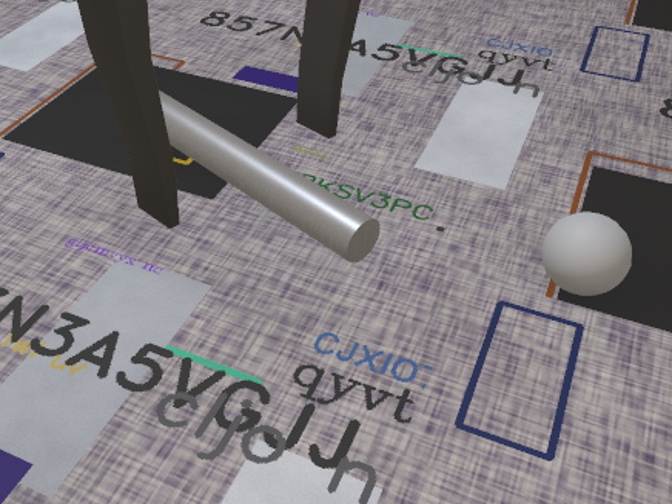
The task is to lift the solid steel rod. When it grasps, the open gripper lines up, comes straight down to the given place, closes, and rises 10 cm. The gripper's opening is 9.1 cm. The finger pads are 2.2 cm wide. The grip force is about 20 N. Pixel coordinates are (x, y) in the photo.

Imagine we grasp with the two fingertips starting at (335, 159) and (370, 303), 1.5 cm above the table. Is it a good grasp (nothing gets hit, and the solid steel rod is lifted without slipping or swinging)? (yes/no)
no
